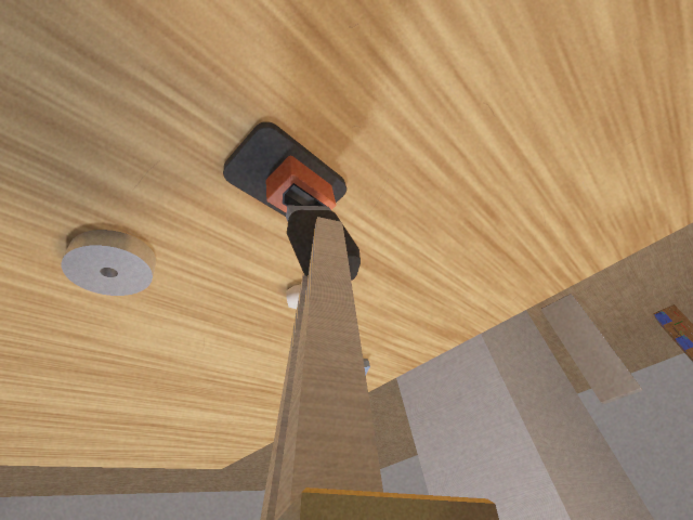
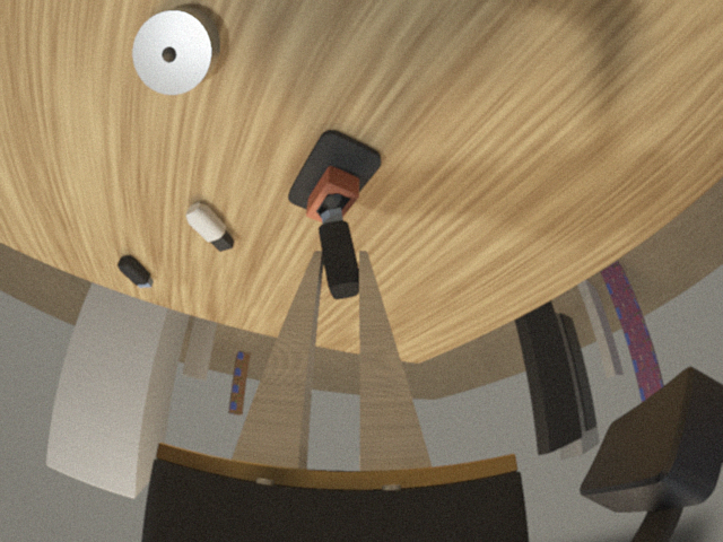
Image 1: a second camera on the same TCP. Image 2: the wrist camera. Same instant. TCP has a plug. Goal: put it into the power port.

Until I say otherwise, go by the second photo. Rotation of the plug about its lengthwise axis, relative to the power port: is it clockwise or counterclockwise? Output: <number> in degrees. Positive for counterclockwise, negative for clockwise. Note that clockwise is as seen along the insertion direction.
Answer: 31.1

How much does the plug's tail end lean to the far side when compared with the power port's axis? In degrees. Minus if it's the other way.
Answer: 6.7

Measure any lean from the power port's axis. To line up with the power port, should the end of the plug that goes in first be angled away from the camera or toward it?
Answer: away

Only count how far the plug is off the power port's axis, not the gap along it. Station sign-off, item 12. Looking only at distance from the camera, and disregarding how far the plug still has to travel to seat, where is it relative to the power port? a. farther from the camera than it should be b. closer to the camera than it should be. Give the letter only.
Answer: a

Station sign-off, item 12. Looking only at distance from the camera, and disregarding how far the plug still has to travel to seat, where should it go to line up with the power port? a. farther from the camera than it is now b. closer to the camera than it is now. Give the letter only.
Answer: b
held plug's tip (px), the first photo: [306, 215]
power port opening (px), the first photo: [302, 203]
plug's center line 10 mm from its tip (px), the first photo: [313, 227]
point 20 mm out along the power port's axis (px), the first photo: [306, 232]
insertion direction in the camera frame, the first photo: [-0.17, -0.74, 0.66]
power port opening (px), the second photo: [331, 206]
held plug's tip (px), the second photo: [331, 220]
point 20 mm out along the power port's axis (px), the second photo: [329, 234]
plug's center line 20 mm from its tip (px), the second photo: [338, 253]
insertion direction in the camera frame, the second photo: [0.00, -0.83, 0.56]
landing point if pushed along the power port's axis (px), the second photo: [332, 208]
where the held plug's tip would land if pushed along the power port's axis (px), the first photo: [304, 202]
